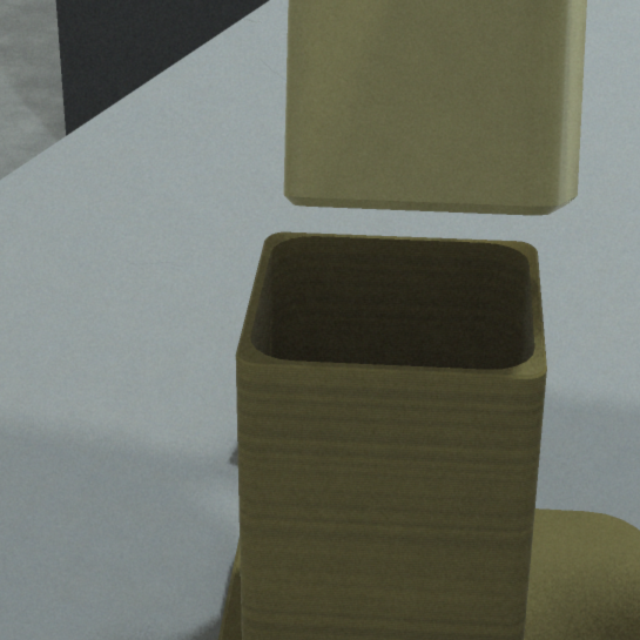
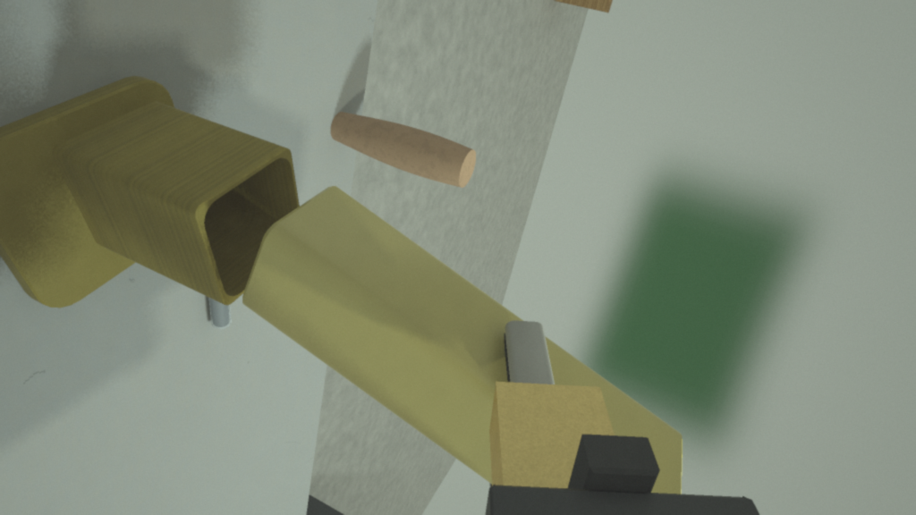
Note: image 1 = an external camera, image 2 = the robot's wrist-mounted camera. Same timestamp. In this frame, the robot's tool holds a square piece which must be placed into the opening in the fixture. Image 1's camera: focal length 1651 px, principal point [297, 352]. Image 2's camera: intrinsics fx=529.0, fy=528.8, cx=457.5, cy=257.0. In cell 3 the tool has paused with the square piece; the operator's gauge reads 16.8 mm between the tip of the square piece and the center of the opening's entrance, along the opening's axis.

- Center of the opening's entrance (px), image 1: [395, 297]
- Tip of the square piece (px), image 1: [436, 204]
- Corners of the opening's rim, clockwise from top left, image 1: [274, 234], [527, 244], [536, 371], [245, 358]
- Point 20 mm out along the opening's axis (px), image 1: [399, 165]
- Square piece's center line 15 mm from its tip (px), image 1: [440, 89]
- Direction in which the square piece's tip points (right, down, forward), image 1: [-0.02, 0.99, 0.15]
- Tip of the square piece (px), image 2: [287, 241]
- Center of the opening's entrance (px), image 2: [258, 227]
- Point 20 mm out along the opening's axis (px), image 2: [308, 248]
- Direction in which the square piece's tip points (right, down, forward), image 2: [-0.81, -0.58, 0.01]
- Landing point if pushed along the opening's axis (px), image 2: [244, 224]
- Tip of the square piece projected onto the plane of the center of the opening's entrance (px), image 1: [431, 315]
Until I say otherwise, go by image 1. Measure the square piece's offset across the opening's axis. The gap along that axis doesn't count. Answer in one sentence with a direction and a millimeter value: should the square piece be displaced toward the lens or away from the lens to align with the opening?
It should be displaced 4.9 mm away from the lens.
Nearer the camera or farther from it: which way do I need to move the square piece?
Farther from it.
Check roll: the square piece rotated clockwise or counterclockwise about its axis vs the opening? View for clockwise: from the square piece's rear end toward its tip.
Clockwise
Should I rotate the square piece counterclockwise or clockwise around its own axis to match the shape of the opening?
Counterclockwise
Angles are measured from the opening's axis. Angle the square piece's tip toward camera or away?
away
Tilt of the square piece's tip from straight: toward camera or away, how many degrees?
Toward, 21.0°
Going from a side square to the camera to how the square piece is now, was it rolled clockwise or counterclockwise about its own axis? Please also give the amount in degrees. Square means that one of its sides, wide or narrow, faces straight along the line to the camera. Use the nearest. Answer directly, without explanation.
9.6° clockwise
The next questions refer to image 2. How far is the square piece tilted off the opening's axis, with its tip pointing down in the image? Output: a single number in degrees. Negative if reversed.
-13.1
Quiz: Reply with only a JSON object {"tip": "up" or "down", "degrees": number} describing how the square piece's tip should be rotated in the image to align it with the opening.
{"tip": "down", "degrees": 13.1}
